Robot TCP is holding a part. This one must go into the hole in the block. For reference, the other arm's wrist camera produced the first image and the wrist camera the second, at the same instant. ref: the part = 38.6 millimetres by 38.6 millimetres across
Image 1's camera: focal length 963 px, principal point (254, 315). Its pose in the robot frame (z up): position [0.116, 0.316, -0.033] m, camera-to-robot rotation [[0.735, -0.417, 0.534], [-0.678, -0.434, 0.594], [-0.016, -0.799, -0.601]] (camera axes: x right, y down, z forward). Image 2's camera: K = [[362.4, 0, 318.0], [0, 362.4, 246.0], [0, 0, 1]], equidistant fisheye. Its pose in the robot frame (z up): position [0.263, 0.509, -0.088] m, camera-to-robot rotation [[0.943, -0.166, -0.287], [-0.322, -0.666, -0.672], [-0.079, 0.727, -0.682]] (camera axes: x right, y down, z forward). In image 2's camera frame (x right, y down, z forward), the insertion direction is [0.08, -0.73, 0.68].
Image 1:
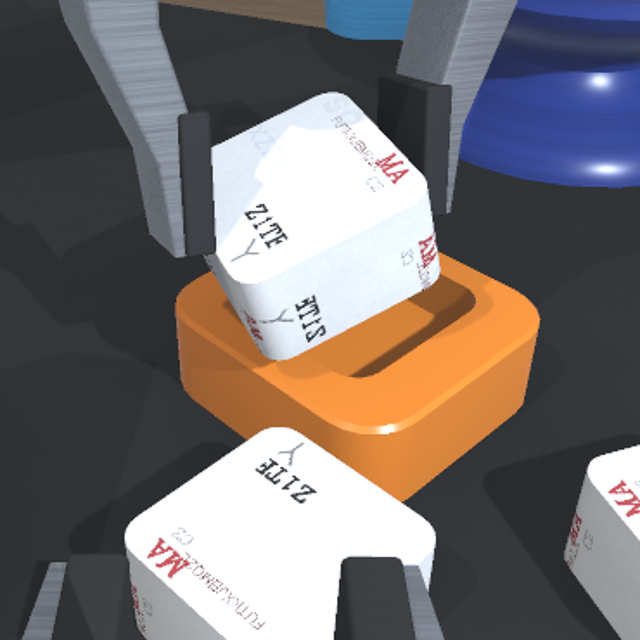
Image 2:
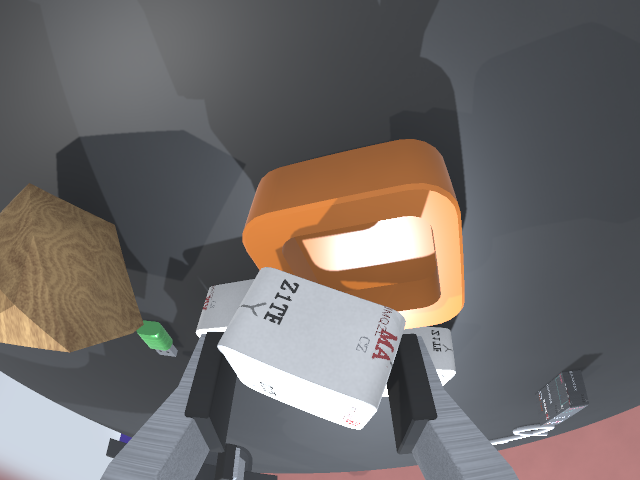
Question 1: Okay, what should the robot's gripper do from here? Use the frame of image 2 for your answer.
Swing the part's back end 18° right and 5° towards the camera, pivoting on its leading end. Turn it 21° counterclockwise, as seen from its back end. Shift the part 10.6 mm right and 3.0 mm towards the camera. Then push it straight in.
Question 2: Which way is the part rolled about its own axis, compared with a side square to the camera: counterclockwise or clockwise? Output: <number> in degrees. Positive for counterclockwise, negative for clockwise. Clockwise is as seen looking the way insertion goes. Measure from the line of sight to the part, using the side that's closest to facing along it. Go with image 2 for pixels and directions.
8
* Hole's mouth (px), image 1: (351, 297)
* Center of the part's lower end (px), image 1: (317, 261)
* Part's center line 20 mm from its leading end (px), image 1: (295, 189)
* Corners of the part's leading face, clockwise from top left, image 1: (197, 248), (356, 168), (450, 276), (270, 369)
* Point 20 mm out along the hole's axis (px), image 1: (355, 217)
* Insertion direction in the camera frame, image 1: [0.02, 0.80, 0.60]
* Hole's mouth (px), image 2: (367, 276)
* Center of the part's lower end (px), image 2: (328, 322)
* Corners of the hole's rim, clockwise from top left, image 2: (274, 240), (430, 211), (442, 304), (322, 320)
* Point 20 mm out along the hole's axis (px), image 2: (367, 335)
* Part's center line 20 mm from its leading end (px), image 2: (300, 386)
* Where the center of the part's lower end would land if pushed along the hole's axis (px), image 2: (331, 281)
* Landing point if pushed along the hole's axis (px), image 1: (315, 318)
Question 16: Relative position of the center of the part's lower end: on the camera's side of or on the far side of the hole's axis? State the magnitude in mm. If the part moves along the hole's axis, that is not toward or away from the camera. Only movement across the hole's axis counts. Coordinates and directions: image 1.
Camera's side, 8.1 mm
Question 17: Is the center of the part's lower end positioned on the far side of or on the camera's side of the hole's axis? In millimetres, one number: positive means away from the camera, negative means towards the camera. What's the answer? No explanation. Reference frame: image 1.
-8.1
